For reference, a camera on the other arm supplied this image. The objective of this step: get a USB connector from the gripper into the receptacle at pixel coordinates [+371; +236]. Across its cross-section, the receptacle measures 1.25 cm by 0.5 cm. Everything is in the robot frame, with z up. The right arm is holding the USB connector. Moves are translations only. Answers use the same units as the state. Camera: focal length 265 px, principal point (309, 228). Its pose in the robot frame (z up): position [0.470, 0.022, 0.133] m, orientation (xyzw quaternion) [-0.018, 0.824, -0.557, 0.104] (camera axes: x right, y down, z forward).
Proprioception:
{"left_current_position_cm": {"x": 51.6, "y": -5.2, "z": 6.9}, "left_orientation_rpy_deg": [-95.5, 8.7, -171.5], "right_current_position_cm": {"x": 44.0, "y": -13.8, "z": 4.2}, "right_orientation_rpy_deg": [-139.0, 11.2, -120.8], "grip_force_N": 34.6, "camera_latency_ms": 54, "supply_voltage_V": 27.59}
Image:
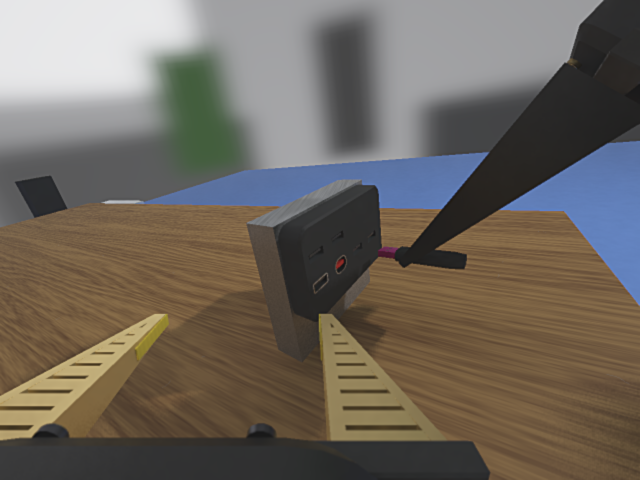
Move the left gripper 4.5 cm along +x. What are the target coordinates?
{"x": 56.1, "y": -5.2, "z": 6.9}
